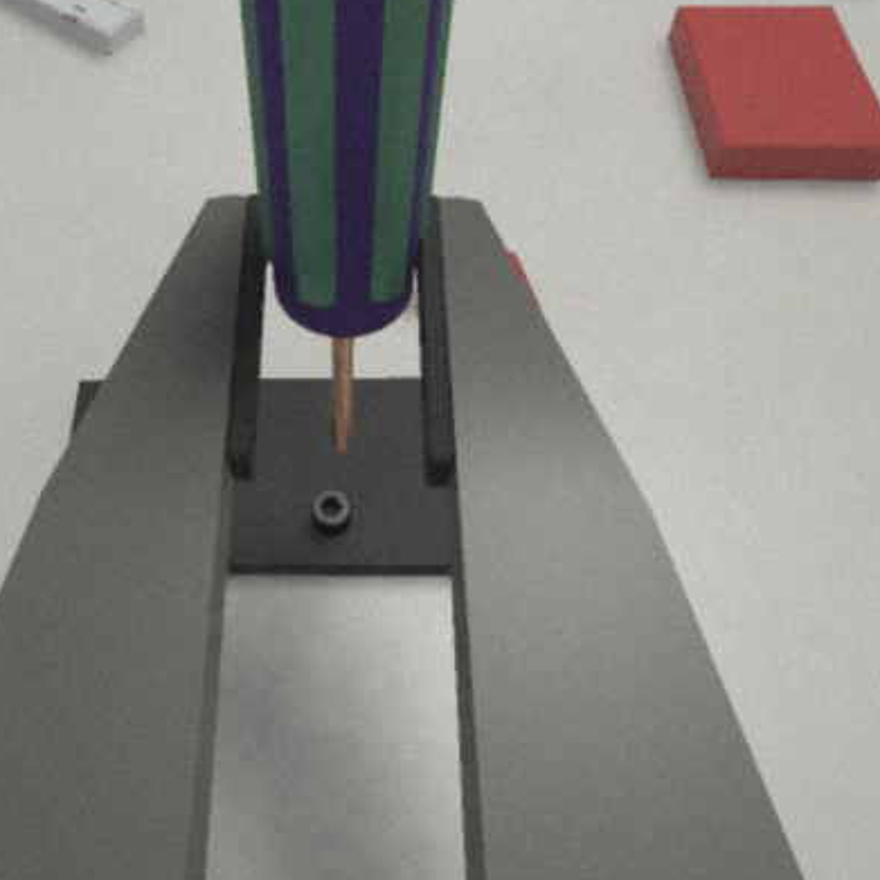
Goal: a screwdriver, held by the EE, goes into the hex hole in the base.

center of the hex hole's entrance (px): (331, 506)
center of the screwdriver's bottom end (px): (341, 443)
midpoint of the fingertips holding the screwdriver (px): (341, 210)
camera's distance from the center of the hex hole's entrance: 17.2 cm
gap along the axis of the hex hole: 20.1 mm
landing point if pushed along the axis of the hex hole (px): (341, 499)
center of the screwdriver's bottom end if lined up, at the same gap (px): (330, 451)
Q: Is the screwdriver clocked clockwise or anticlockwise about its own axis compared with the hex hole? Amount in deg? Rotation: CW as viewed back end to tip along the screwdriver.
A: Unclear from this view: somewhere between 10° clockwise and 22° anticlockwise. I'd look again from closer, or from another side.
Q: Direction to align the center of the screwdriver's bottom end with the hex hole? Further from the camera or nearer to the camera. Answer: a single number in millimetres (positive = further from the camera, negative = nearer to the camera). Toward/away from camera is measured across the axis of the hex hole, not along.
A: -1.4
